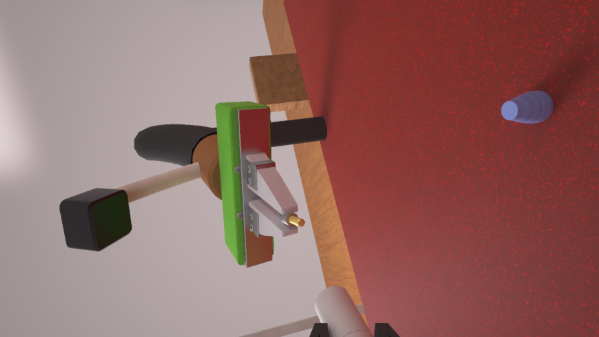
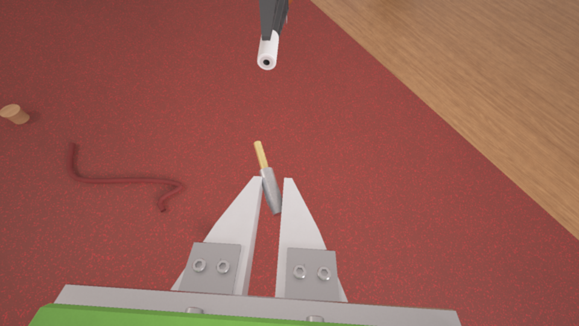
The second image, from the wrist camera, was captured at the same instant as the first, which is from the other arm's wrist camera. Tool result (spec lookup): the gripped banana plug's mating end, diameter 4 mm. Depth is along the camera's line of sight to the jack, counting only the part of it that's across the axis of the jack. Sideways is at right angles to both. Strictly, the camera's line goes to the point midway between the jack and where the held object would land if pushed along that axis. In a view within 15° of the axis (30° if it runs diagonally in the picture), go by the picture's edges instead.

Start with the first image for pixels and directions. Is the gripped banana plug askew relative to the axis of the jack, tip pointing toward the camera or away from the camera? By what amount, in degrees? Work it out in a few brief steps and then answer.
Tip at (301, 222)
30 mm back along its center line: (287, 217)
If it were straight, that would be at (288, 199)
The difference has a component of 13.8 px away from the camera
At about 1.55 px/mm, that's 13.8 / 1.55 = 8.9 mm
Its tail end leans asin(8.9 / 30) = 17° that way, so its tip points toward the camera
Answer: Toward, 17°
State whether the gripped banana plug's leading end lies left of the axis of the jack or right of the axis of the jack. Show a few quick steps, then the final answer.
Tip at (301, 222), jack at (331, 300)
Gap along the axis ≈ 56.2 mm
Pushed straight in, it lands at (343, 299)
Its miss has a component of 10.9 px right
Scale that way ≈ 3.08 px/mm
Offset = 10.9 / 3.08 = 3.5 mm
Answer: Right
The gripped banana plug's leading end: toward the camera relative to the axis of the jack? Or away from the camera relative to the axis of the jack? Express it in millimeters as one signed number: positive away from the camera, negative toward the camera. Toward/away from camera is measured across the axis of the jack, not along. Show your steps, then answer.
The first image: tip at (301, 222), jack at (331, 300)
The second image: tip at (257, 142), jack at (266, 62)
Let g be the gap along the axis, d the offset away from the first image's camera, and s the offset to the right in the first image
s ≈ 3.5 mm
In the first image it looks 37.6 mm out along the axis: 0.69 g - 0.72 d + 0.02 s = 37.6
In the second image it looks 0.9 mm across the axis (right is positive): 0.97 d - 0.24 s = 0.9
Solving: g = 56.3 mm, d = 1.8 mm
Answer: +1.8
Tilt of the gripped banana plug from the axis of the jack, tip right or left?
Right
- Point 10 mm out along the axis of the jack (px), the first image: (322, 281)
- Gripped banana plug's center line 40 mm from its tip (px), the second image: (278, 213)
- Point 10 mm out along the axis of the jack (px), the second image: (264, 73)
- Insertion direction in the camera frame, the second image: [0.06, -0.89, 0.45]
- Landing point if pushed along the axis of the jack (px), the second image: (267, 67)
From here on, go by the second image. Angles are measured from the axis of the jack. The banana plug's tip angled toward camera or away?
away
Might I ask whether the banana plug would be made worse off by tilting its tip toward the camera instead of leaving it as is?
No
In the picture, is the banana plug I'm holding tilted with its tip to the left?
Yes
